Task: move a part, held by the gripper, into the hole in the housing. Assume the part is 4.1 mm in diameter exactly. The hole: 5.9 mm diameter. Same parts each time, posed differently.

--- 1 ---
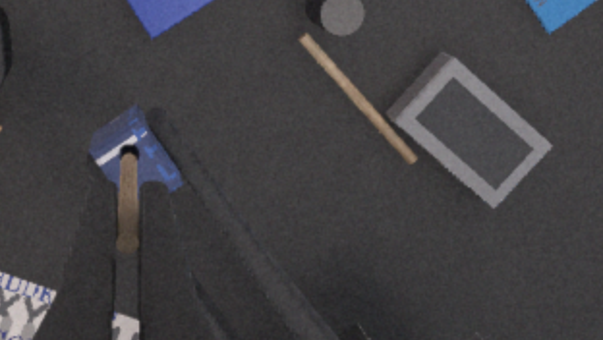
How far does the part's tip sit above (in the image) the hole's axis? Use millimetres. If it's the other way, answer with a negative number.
0.0
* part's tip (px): (129, 161)
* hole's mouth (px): (129, 154)
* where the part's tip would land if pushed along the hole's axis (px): (129, 154)

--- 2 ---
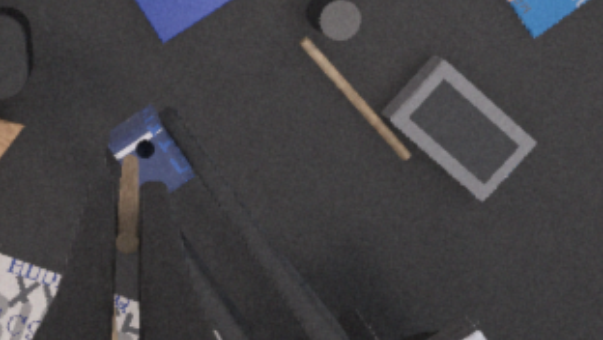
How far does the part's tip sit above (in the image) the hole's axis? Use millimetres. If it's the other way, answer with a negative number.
2.9
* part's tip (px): (130, 162)
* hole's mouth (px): (145, 149)
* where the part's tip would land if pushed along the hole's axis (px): (130, 139)

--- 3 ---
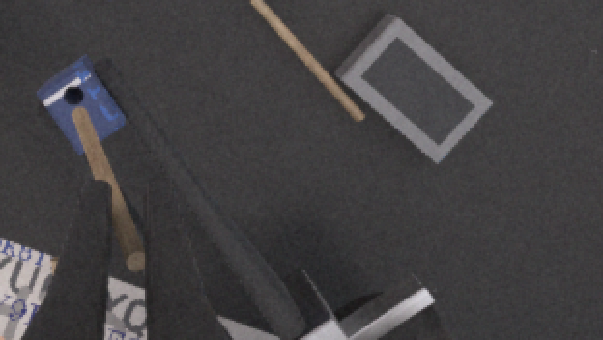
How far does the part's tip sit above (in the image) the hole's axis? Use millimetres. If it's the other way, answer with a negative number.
-1.2
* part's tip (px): (79, 114)
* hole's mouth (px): (73, 95)
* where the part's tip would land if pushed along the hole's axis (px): (85, 99)

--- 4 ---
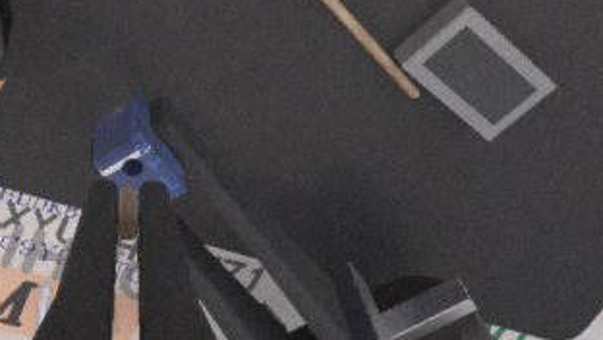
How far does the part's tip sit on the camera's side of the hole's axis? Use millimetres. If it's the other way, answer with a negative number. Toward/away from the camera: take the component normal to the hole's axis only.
-1.2
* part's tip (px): (128, 193)
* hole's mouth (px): (132, 167)
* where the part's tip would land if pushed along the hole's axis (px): (128, 171)

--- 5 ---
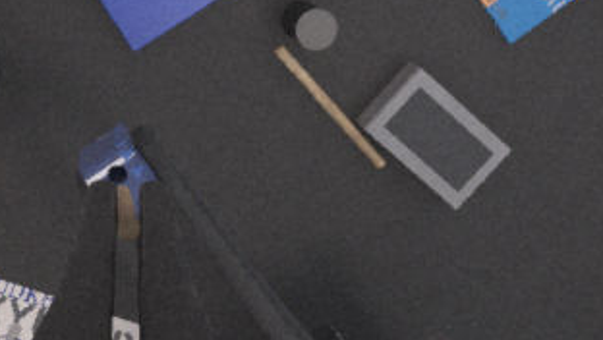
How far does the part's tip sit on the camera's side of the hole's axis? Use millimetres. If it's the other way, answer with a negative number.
0.7
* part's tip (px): (122, 193)
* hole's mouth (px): (117, 174)
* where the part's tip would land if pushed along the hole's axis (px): (120, 172)

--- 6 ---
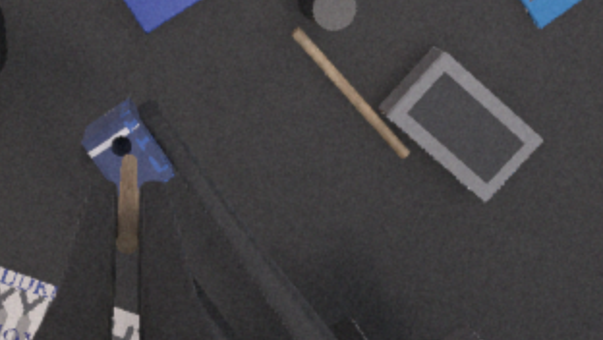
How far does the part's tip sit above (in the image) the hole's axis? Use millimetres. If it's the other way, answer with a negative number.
-1.9
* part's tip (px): (129, 161)
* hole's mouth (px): (121, 146)
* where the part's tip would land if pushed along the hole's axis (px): (129, 152)

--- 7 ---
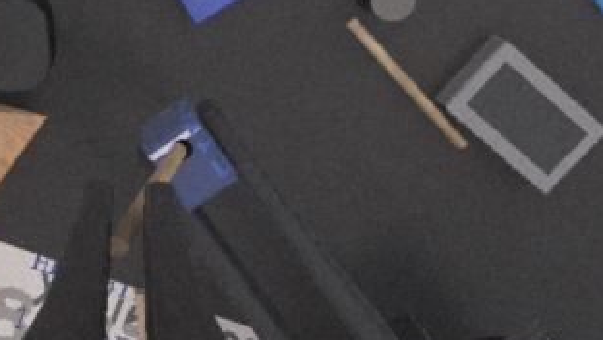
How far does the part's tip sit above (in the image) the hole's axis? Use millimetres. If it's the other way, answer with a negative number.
1.4
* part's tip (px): (178, 150)
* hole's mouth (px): (182, 149)
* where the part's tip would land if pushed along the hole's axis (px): (177, 144)

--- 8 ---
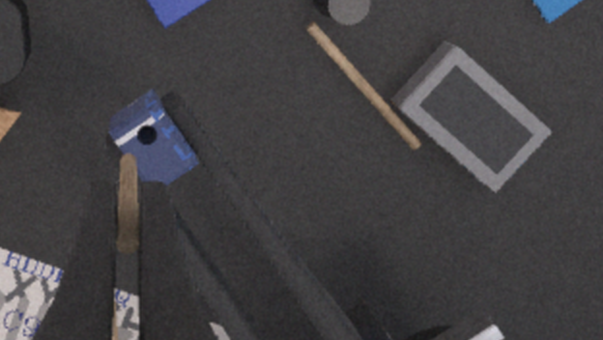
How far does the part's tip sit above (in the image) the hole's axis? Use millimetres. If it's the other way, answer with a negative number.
-3.2
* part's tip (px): (128, 161)
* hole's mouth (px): (147, 134)
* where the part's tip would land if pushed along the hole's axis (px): (129, 146)
